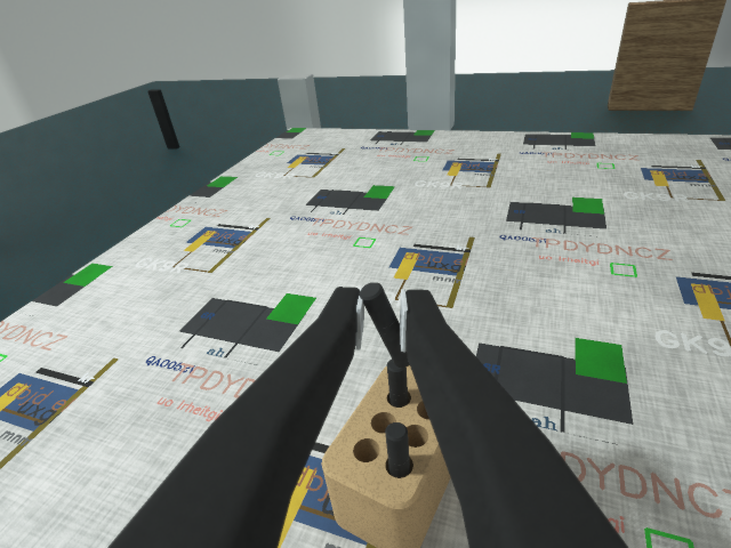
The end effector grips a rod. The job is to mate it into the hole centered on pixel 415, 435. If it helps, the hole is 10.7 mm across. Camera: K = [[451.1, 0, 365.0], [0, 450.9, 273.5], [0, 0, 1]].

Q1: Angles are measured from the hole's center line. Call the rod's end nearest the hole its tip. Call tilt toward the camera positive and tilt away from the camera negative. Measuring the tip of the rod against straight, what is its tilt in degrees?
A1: -7°
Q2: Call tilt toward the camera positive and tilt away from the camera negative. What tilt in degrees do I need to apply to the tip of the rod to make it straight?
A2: +7°
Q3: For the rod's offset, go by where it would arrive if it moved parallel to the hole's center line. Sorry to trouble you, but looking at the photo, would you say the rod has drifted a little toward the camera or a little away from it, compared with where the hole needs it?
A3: away
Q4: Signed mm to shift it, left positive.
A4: -2.5 mm
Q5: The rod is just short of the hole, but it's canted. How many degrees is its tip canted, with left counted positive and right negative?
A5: -15°
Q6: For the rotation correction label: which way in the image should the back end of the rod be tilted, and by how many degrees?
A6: Right, 15°
